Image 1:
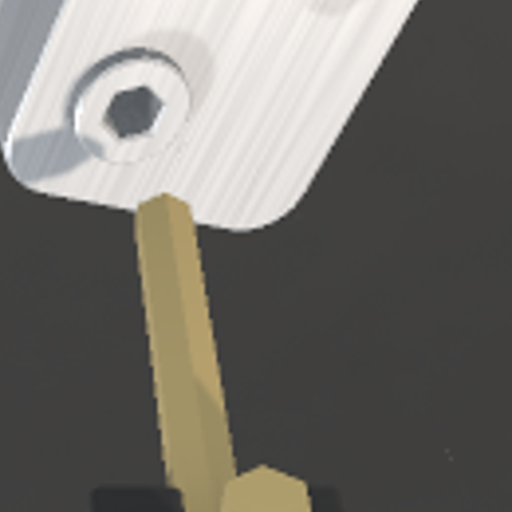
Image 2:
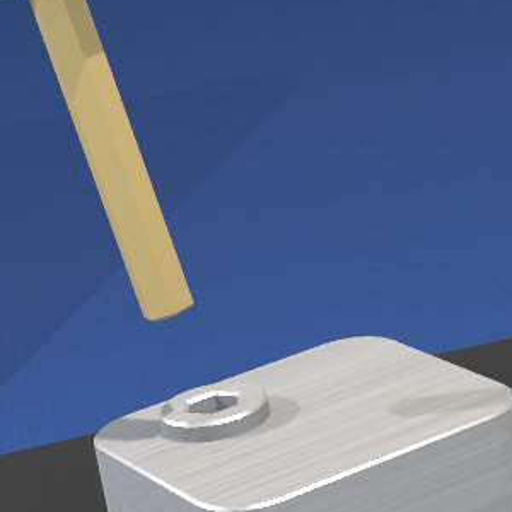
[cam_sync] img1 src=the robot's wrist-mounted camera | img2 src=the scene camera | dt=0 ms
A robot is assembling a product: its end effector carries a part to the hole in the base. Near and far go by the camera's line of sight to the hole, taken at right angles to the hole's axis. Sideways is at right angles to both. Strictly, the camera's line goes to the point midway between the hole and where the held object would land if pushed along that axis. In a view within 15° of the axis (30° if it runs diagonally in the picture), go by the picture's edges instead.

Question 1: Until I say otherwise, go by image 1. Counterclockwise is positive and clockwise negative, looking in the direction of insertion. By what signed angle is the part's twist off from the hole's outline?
+20°
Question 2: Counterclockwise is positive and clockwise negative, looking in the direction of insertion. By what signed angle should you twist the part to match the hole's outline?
-20°
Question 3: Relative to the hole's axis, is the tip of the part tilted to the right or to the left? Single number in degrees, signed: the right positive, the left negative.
10
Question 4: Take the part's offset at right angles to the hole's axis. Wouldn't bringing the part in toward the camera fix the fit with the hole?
Yes
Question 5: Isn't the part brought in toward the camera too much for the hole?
No
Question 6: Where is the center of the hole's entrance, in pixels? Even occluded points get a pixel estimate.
(134, 114)
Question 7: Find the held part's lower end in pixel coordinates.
(162, 214)
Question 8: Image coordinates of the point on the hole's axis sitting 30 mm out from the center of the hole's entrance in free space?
(218, 284)
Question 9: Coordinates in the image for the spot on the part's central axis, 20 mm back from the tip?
(181, 342)
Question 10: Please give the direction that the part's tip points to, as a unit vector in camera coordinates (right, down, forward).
[0.00, -0.74, 0.67]
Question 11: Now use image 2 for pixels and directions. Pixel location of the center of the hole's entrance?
(212, 402)
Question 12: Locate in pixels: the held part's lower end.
(169, 313)
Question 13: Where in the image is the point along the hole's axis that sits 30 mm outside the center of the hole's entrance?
(167, 166)
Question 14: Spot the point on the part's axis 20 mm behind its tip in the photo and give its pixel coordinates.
(112, 153)
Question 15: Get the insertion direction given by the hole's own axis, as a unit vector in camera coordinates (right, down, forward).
[0.14, 0.93, 0.34]
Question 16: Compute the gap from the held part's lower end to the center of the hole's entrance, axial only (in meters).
0.013
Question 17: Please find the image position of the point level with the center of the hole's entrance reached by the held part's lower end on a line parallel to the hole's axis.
(189, 414)
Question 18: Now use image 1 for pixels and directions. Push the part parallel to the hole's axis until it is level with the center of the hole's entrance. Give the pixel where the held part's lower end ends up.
(129, 145)
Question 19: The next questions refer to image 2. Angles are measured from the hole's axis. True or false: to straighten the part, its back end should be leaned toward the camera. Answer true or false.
true
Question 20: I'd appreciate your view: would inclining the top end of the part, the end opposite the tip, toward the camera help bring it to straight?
Yes
